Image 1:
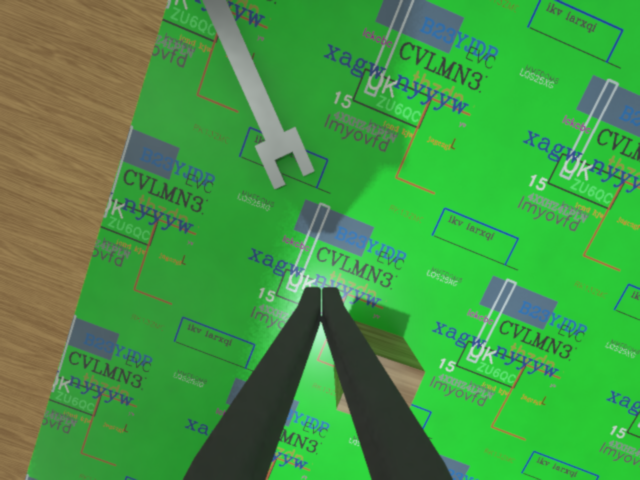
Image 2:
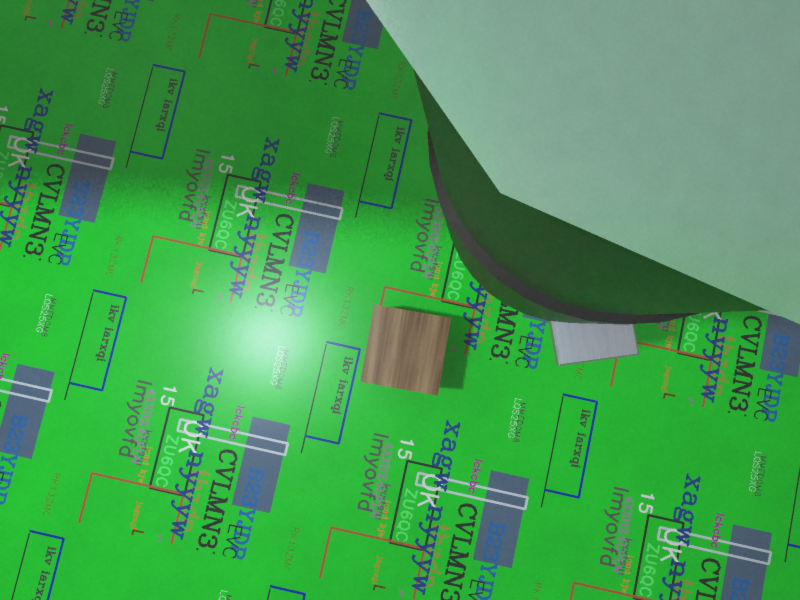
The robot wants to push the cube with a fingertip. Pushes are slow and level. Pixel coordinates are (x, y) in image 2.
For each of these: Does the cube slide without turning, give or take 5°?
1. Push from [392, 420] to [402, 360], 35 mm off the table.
Yes.
